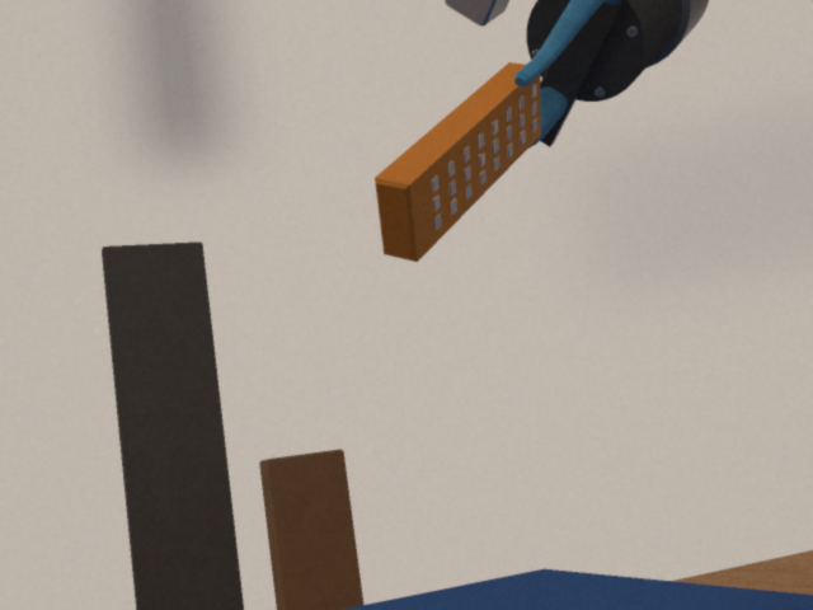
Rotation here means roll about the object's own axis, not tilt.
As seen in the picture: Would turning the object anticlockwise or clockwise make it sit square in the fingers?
Clockwise
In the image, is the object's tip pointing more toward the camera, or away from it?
Toward
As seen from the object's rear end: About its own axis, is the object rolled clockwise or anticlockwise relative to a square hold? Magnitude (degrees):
25° clockwise
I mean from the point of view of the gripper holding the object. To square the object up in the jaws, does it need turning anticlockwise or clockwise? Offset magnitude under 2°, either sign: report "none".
Anticlockwise
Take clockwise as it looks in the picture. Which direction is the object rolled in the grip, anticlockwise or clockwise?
Anticlockwise
